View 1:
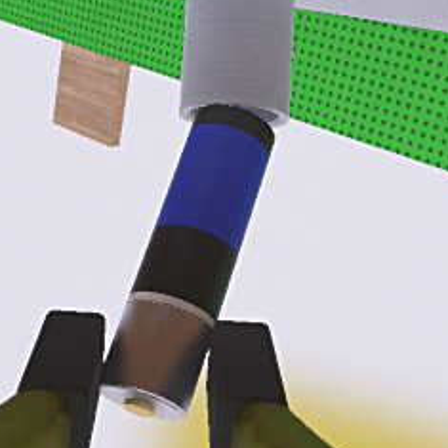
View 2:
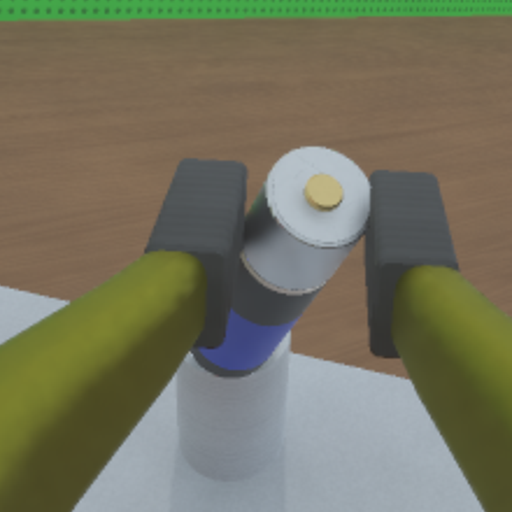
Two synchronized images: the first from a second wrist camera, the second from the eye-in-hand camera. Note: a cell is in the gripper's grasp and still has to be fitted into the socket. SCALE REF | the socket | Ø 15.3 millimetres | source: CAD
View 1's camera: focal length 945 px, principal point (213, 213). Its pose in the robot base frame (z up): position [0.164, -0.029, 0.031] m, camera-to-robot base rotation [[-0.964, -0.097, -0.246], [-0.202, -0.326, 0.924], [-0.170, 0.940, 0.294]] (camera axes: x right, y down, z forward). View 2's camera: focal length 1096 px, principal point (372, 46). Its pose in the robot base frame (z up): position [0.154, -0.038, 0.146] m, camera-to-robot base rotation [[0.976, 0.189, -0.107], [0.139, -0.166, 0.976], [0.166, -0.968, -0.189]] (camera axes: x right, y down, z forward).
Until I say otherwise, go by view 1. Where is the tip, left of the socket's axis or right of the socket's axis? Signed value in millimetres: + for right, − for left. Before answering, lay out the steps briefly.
Tip at (235, 127), socket at (234, 117)
Gap along the axis ≈ 2.5 mm
Pushed straight in, it lands at (236, 112)
Its miss has a component of 2.2 px right
Scale that way ≈ 5.79 px/mm
Offset = 2.2 / 5.79 = 0.4 mm
Final answer: 0.4
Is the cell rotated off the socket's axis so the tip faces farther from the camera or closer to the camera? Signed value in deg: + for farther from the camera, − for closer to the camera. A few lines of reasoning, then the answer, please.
If it were straight, the cell would be seen about 76° from end-on
It's seen about 60° from end-on
Its rear end leans 76 - 60 = 16° closer to the camera, so its tip points farther from the camera
Final answer: 16
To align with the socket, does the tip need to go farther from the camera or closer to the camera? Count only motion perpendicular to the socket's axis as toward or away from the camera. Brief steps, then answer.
View 1: tip at (235, 127), socket at (234, 117)
View 2: tip at (229, 335), socket at (232, 328)
Let g be the gap along the axis, d the offset away from view 1's camera, and s the offset to the right in view 1
s ≈ 0.4 mm
In view 1 it looks 1.6 mm out along the axis: 0.97 g + 0.25 d = 1.6
In view 2 it looks -1.1 mm out along the axis: 0.61 g + 0.79 d + 0.02 s = -1.1
Solving: g = 2.5 mm, d = -3.3 mm
Final answer: Farther
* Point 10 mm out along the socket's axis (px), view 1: (230, 173)
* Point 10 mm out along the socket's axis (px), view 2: (233, 288)
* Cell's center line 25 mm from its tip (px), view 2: (270, 273)
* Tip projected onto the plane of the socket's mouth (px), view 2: (229, 345)
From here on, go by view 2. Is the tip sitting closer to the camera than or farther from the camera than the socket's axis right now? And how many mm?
3.3 mm closer
